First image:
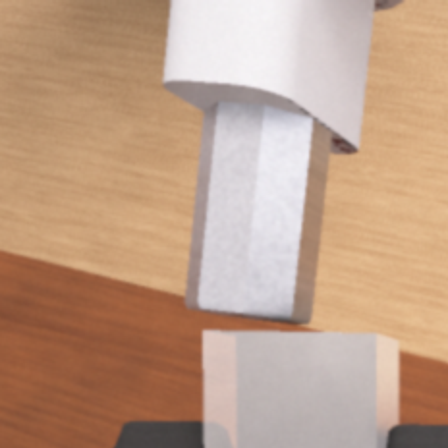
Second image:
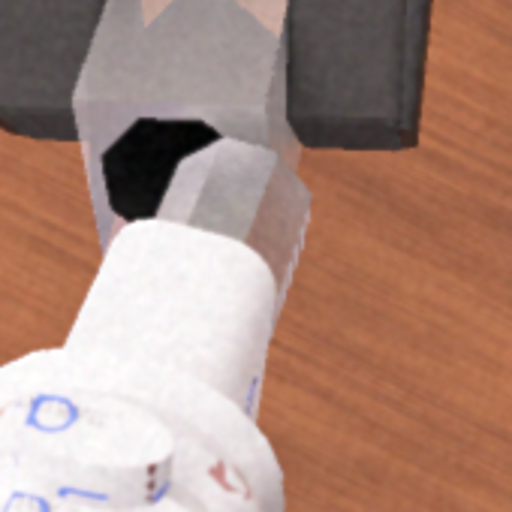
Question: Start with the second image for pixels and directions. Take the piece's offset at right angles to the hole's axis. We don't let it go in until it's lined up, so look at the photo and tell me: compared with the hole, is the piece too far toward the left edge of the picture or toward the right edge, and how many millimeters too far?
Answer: Toward the right edge, 5 mm

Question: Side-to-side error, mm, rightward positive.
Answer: 5 mm

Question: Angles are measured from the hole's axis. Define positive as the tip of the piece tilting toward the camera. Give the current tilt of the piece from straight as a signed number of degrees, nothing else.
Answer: 3

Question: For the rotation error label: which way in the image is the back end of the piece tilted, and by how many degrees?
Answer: Left, 6°

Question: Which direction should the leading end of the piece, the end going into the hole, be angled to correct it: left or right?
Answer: left

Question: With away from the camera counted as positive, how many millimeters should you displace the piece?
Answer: 2 mm

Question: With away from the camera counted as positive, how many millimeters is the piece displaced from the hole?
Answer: -2 mm
